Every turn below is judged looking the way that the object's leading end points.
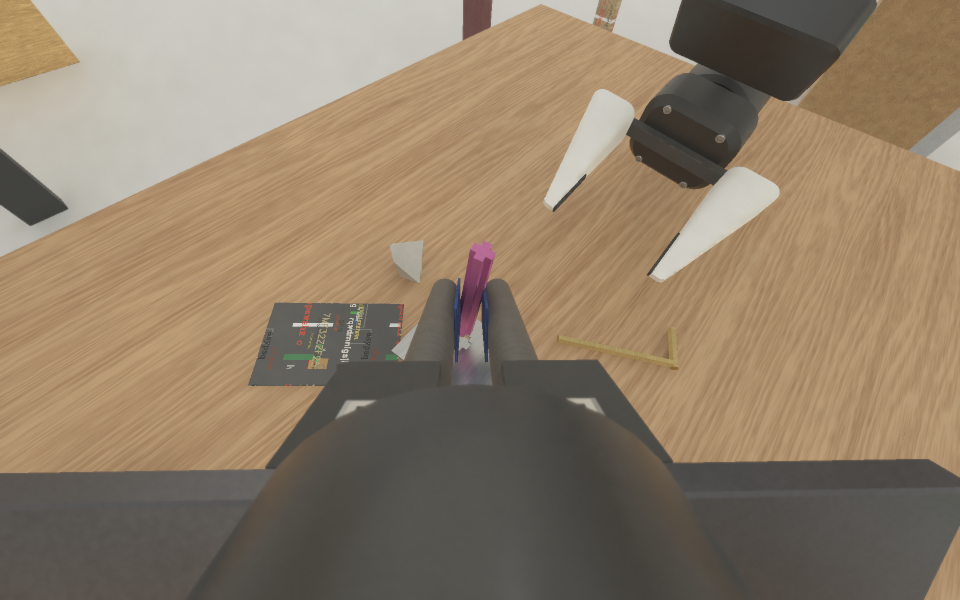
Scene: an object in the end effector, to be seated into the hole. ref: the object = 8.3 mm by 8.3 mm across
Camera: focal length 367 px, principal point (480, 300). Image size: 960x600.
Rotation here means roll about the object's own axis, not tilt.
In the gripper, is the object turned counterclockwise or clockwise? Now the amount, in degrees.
clockwise, 27°
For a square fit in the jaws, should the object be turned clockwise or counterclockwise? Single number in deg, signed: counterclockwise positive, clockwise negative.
+27
